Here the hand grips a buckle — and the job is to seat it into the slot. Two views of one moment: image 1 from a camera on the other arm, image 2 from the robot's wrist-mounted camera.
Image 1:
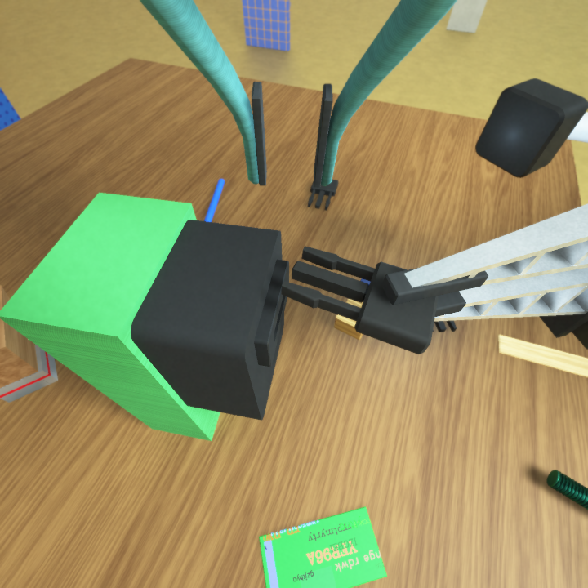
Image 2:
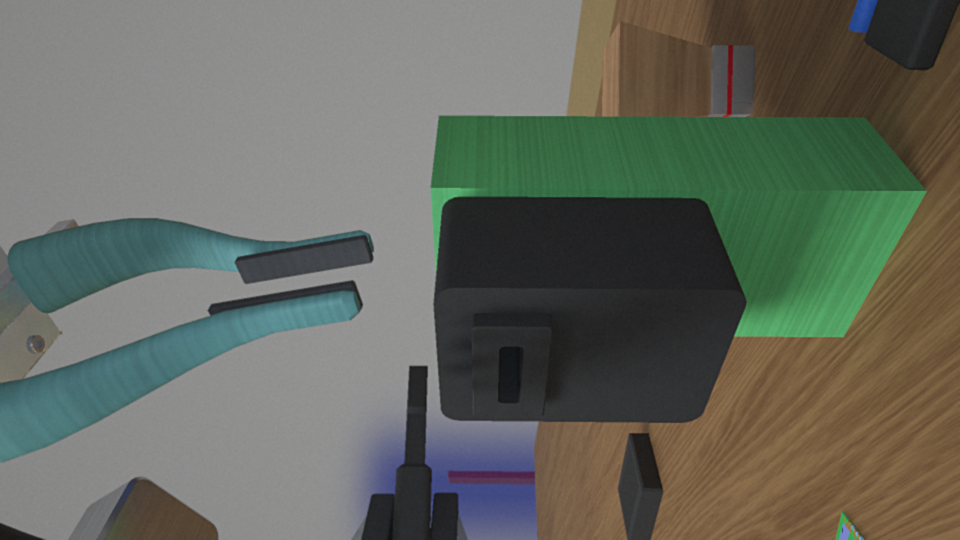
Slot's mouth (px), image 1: (280, 312)
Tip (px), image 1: (293, 269)
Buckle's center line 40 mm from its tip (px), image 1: (422, 312)
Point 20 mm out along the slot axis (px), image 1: (335, 321)
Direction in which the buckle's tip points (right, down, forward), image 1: [-0.92, -0.33, 0.21]
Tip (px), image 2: (418, 383)
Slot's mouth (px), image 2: (510, 376)
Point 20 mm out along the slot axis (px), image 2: (512, 447)
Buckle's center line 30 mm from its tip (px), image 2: (413, 511)
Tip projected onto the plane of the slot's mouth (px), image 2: (419, 368)
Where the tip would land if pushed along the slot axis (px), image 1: (280, 267)
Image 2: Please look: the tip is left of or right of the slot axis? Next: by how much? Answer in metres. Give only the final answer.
Left, 0.0224 m
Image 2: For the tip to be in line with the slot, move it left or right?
Right
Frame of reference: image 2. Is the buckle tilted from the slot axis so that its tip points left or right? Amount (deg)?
Left, 2°
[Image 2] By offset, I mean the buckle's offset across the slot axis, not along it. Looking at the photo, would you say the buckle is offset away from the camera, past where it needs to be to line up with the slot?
No
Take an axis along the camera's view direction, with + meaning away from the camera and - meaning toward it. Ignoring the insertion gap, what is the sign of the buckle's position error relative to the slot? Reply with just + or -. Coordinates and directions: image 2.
-
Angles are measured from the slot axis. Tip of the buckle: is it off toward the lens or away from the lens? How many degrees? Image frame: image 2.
Toward the lens, 12°
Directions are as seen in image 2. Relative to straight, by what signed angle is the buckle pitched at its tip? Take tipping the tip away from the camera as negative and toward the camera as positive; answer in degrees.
+12°
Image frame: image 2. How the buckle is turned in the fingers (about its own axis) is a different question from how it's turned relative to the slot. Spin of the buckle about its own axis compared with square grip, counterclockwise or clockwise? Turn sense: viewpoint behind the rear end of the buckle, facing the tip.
Clockwise
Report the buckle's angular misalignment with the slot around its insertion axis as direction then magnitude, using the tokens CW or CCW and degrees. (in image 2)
CW 4
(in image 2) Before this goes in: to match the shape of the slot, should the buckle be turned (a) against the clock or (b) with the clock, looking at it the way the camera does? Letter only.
a
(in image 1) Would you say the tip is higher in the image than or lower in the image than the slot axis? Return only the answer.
Higher
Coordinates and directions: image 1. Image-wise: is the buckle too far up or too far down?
Too far up
